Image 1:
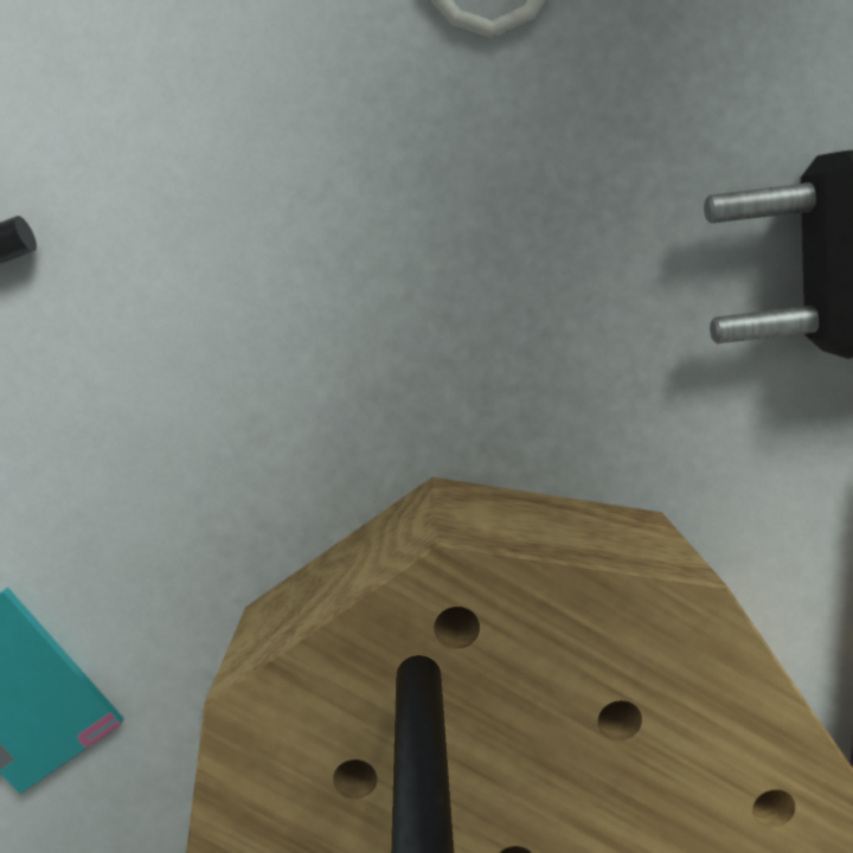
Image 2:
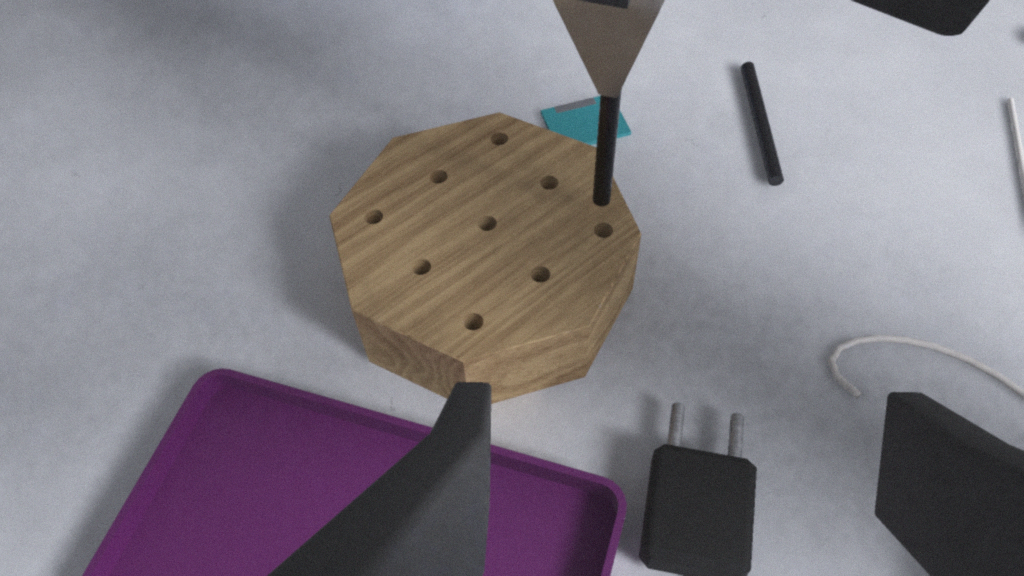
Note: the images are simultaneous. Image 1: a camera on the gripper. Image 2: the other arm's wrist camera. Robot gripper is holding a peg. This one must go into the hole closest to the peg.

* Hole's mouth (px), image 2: (603, 230)
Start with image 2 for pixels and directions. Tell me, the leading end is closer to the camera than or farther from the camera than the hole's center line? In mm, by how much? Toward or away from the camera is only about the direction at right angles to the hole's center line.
5.9 mm farther
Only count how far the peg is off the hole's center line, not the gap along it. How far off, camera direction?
5.9 mm too far from the camera.
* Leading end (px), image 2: (601, 199)
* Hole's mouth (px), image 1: (456, 627)
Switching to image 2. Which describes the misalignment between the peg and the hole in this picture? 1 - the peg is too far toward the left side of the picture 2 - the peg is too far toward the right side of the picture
1
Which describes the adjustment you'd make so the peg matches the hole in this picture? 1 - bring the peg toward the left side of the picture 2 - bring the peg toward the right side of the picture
2
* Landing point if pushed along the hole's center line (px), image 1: (418, 646)
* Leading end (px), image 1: (418, 676)
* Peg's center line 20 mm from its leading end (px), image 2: (605, 158)
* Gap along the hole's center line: 8.7 mm
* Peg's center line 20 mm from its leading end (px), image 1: (420, 764)
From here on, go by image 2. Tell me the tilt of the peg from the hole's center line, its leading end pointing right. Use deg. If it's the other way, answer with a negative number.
0
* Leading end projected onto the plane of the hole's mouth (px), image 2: (599, 216)
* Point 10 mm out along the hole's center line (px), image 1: (460, 661)
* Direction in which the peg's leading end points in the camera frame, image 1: [-0.02, -0.22, 0.98]
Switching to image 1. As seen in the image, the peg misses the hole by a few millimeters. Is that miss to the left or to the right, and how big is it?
To the left, 5.6 mm
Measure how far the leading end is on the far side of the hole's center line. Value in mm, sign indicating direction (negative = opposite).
2.3
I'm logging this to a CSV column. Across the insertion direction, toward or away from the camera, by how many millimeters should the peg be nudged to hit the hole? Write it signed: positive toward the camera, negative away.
2.3
